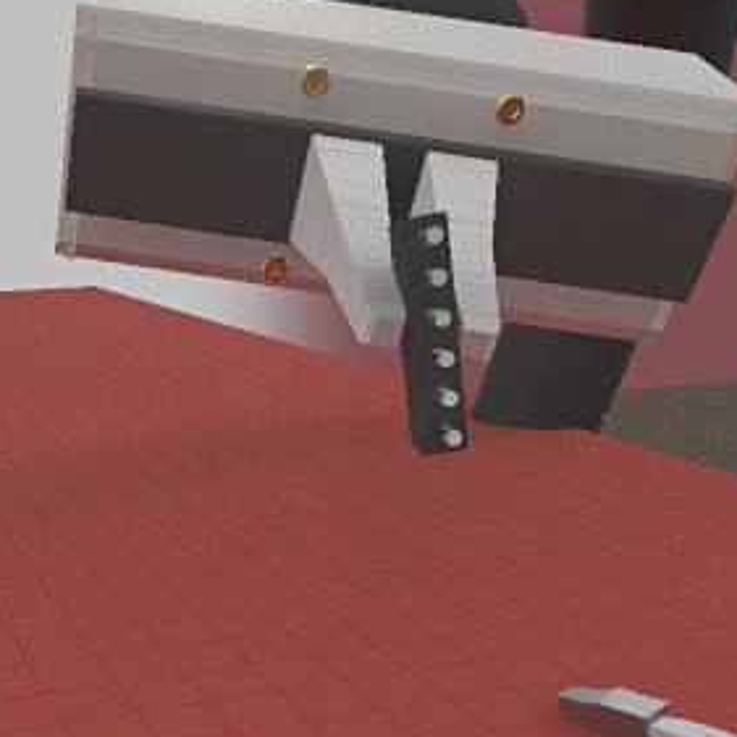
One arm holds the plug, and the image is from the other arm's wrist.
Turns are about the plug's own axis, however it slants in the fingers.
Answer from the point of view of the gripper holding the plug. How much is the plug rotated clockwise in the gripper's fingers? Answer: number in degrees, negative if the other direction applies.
19

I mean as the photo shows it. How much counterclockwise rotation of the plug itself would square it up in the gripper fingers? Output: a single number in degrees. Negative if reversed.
-19

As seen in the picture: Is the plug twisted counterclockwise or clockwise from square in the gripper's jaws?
counterclockwise
